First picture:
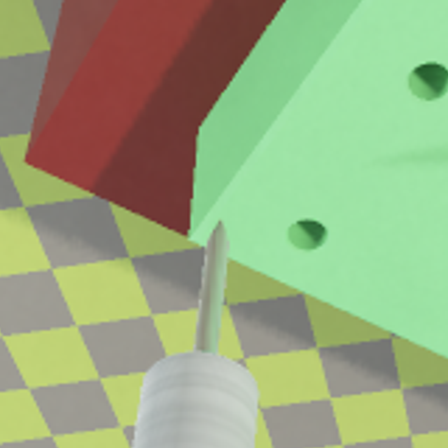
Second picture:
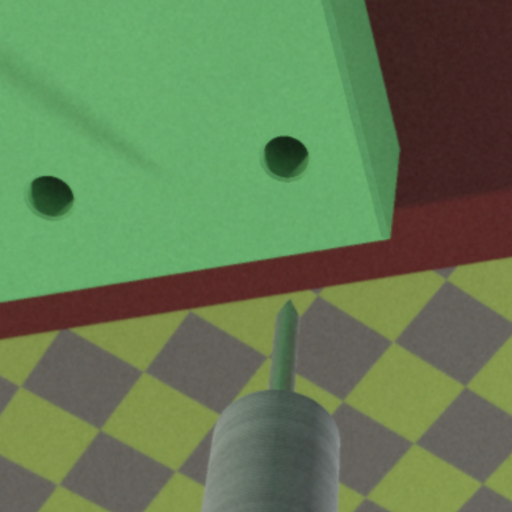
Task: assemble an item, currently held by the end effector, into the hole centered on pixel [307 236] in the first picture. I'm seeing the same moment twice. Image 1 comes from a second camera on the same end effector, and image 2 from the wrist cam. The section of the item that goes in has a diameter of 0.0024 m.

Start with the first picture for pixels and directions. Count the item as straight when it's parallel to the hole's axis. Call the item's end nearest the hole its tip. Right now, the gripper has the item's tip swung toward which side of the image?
Right
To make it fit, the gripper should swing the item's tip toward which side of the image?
Left
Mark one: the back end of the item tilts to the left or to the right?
left
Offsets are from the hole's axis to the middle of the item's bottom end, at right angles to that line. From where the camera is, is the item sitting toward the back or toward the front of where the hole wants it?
front
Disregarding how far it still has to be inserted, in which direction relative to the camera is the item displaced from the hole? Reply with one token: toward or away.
toward
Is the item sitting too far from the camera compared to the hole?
No
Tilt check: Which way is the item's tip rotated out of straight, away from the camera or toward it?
The tip is rotated 3° toward the camera.
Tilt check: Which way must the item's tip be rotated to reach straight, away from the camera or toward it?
The tip must be rotated 3° away from the camera.
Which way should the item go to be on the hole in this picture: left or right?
right
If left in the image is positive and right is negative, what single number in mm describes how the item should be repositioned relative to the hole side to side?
-10 mm
